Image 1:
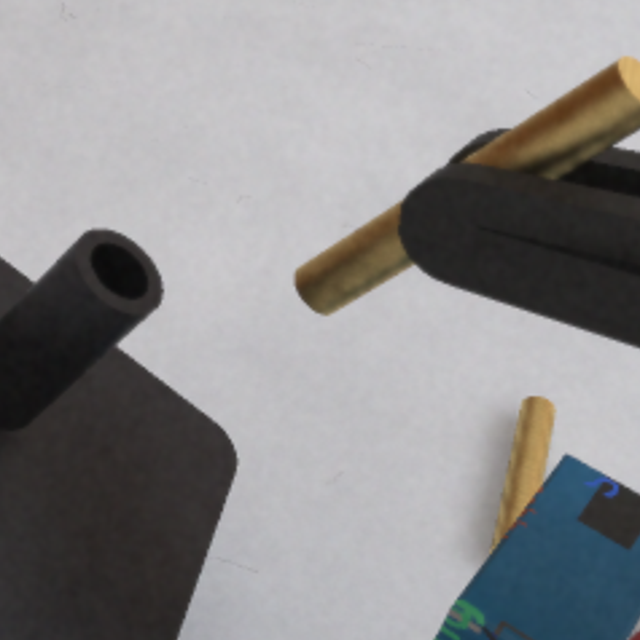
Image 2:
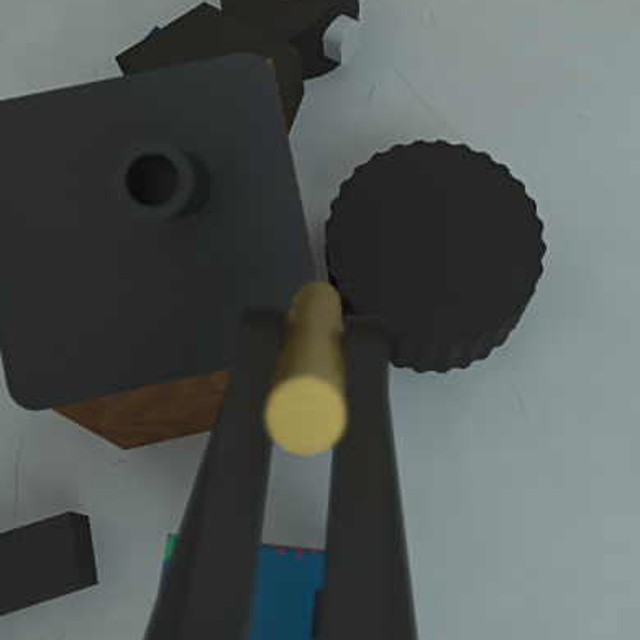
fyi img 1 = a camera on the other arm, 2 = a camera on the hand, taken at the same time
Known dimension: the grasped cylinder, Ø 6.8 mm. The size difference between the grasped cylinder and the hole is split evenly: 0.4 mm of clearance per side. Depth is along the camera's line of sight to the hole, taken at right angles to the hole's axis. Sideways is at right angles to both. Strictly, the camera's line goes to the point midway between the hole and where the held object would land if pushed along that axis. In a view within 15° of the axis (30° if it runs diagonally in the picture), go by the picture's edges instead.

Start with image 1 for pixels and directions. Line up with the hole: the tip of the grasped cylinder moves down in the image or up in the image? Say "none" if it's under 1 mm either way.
Up
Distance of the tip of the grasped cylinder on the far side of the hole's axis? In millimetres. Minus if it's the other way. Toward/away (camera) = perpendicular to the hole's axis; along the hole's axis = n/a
24.5
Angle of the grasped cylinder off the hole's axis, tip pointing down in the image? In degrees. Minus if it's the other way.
-6
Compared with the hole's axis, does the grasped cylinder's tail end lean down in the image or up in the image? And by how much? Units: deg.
Down, 6°
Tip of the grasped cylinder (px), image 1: (316, 290)
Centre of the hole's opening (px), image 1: (119, 270)
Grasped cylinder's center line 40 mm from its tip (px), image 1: (596, 115)
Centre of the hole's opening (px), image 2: (152, 179)
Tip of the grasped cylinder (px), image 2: (316, 304)
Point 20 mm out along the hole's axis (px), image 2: (123, 174)
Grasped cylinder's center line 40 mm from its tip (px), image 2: (307, 395)
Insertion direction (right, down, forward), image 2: [-0.05, 0.08, 1.00]
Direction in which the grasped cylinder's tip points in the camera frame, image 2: [0.00, -0.02, 1.00]
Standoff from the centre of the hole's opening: 0.5 mm
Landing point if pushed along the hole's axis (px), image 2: (316, 304)
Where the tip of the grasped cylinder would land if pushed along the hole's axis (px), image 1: (313, 292)
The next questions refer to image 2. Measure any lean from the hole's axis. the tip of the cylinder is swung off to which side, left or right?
right
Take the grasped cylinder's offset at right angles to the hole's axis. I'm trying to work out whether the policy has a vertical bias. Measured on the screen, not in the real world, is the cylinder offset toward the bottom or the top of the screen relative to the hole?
Bottom
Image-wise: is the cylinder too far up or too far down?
Too far down
